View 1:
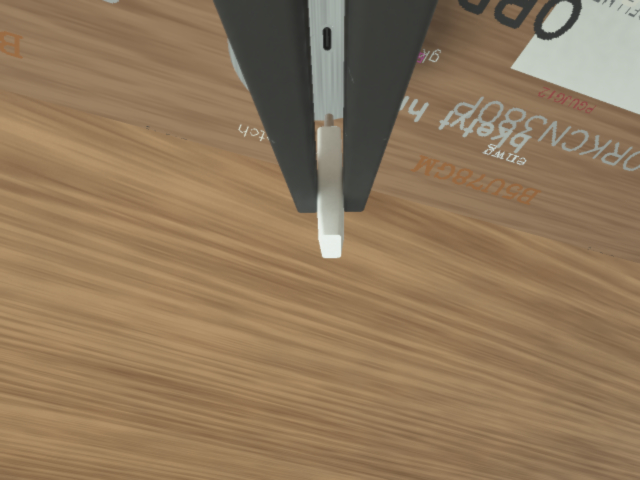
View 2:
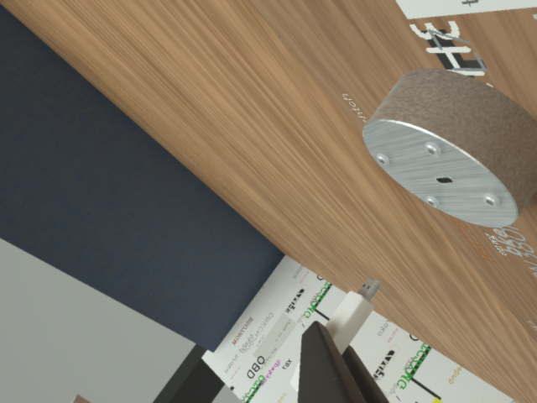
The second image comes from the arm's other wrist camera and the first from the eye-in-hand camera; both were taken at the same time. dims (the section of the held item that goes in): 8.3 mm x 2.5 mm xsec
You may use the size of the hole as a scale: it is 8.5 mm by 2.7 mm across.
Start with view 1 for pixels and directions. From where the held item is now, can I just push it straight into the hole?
Yes. It's lined up and straight, so slide it straight in.
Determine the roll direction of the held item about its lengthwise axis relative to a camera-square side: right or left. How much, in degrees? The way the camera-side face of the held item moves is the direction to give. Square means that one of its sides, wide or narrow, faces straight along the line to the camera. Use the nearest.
0 degrees
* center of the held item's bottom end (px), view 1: (329, 124)
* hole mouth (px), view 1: (327, 38)
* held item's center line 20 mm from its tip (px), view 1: (330, 176)
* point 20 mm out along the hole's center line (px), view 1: (327, 76)
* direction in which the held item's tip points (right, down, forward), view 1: [0.00, -0.77, 0.64]
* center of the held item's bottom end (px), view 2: (374, 280)
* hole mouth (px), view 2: (444, 180)
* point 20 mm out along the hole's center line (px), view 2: (411, 227)
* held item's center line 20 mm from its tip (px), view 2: (339, 330)
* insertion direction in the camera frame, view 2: [0.60, -0.79, 0.14]
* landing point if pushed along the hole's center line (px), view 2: (444, 180)
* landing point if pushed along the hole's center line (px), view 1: (327, 38)
